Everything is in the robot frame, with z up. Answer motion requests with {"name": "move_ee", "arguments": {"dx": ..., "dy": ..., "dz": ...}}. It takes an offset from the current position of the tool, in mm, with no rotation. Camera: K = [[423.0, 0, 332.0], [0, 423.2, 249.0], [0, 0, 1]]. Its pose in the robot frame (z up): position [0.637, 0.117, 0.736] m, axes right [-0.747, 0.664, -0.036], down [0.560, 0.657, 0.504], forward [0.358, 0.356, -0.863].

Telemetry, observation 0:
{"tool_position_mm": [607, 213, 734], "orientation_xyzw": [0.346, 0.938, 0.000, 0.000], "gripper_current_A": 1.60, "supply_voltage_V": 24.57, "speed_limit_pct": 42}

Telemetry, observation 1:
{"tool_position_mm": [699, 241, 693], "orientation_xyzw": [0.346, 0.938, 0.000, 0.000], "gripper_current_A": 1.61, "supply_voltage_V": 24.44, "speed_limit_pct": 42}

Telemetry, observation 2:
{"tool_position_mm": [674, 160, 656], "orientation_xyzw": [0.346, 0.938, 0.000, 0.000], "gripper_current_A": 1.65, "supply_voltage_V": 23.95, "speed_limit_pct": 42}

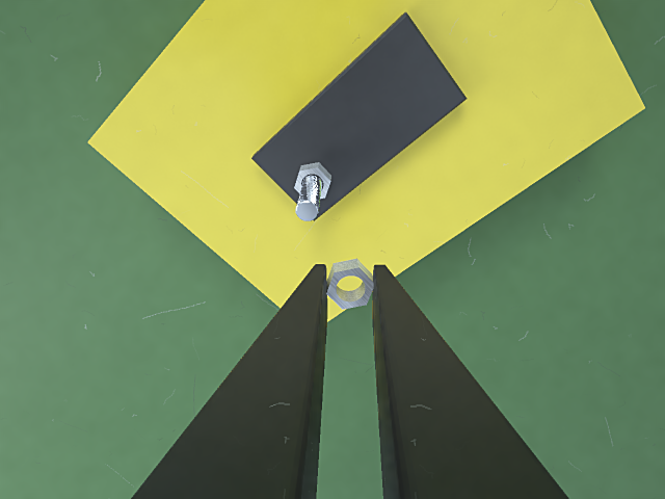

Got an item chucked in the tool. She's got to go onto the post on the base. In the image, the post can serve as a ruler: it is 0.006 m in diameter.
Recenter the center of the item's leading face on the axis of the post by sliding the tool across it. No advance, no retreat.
{"name": "move_ee", "arguments": {"dx": 2, "dy": -14, "dz": 0}}
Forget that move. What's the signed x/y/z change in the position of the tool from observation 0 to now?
[67, -53, -78]
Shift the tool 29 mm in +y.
{"name": "move_ee", "arguments": {"dx": 0, "dy": 29, "dz": 0}}
